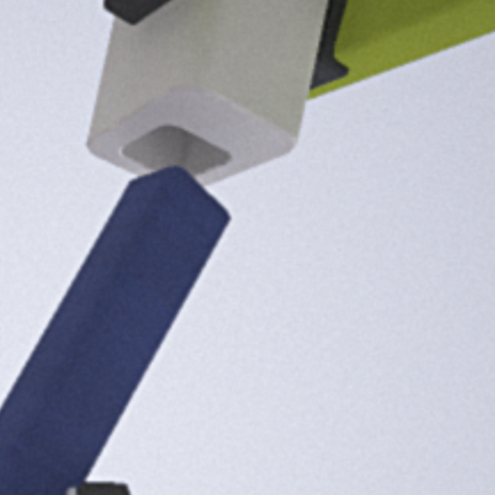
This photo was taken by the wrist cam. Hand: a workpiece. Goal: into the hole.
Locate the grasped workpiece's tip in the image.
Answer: [180, 197]
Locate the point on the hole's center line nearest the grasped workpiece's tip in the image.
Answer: [163, 206]
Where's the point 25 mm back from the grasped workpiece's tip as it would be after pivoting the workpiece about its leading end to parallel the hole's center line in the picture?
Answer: [150, 334]
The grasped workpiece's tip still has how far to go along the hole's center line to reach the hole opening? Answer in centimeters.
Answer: 0.99 cm
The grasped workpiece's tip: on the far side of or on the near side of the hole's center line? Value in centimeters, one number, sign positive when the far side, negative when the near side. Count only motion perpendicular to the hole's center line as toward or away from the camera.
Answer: -0.50
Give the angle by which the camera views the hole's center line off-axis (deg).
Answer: 64
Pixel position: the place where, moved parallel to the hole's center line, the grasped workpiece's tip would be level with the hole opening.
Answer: [192, 143]
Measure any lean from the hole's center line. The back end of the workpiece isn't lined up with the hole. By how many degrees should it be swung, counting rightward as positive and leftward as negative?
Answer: +16°
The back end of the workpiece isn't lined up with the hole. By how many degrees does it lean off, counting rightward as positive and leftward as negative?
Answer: -16°
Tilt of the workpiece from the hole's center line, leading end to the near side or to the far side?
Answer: far side
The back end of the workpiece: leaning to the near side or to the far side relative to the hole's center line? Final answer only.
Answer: near side
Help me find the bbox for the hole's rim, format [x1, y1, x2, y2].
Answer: [114, 122, 237, 183]
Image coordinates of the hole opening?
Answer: [174, 155]
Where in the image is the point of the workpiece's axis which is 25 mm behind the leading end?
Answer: [112, 318]
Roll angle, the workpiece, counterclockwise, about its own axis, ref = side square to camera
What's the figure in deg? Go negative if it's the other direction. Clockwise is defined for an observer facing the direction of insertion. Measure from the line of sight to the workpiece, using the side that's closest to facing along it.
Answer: -28
